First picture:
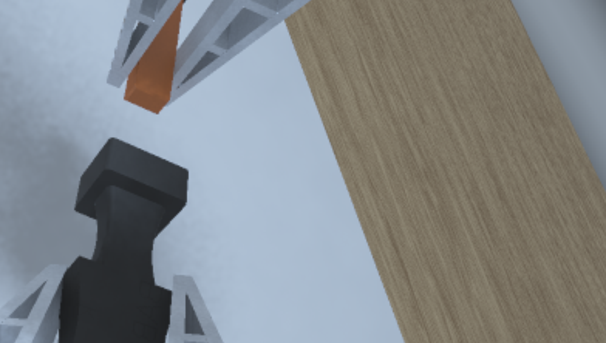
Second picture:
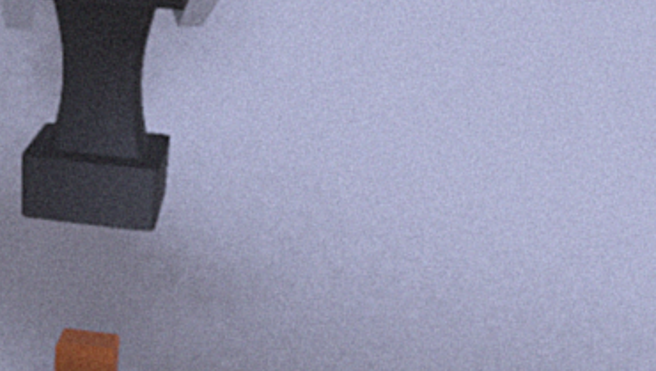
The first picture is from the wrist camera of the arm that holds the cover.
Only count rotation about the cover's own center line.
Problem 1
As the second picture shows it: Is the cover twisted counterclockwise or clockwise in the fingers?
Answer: clockwise

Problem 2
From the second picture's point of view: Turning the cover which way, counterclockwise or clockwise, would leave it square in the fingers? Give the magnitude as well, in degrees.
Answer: counterclockwise, 27.1°
